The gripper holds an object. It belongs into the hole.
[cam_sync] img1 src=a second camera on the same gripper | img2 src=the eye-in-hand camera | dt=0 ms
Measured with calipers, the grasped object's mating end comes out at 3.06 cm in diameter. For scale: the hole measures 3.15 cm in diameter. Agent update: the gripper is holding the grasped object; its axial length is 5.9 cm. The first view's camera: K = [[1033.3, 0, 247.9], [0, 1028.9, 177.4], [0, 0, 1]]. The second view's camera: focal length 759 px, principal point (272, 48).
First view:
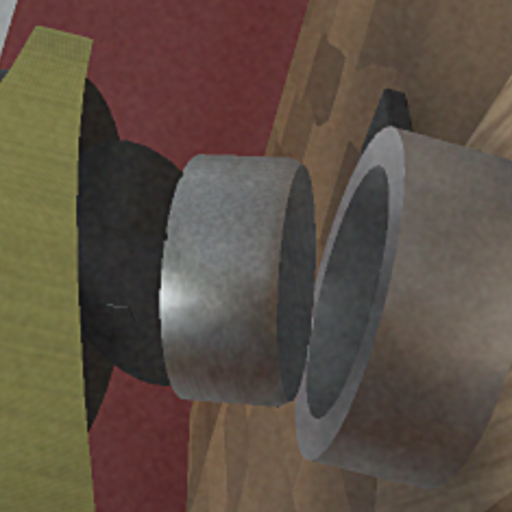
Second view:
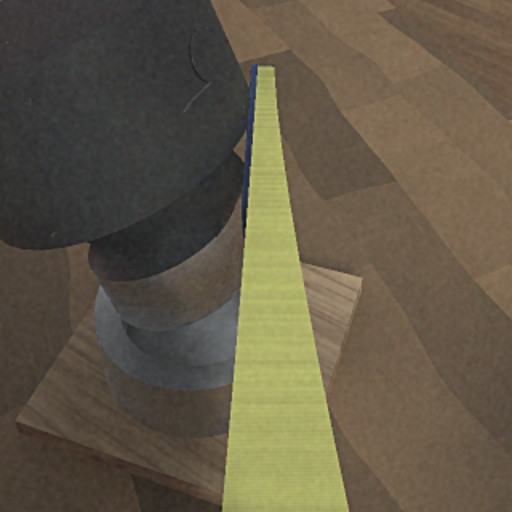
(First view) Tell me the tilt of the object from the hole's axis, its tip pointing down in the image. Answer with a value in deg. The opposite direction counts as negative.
-11
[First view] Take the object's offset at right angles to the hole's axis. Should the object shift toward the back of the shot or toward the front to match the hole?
Toward the front
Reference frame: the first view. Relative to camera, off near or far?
Far
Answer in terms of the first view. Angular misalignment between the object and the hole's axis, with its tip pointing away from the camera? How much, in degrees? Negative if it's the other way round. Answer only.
-18
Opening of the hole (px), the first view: (344, 289)
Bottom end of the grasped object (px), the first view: (298, 281)
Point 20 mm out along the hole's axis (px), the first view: (185, 248)
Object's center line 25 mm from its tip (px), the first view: (105, 270)
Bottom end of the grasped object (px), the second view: (189, 272)
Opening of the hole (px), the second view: (199, 296)
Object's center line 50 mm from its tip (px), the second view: (73, 57)
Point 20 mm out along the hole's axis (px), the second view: (191, 223)
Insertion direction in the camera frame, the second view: [0.02, 0.85, 0.53]
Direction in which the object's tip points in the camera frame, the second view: [0.36, 0.85, 0.38]
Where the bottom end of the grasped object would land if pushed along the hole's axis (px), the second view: (191, 291)
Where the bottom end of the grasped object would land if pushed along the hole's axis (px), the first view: (340, 292)
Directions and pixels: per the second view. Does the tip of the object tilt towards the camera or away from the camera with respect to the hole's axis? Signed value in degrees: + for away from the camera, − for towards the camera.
-11
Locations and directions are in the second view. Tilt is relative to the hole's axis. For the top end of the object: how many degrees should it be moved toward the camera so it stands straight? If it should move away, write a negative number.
+11°
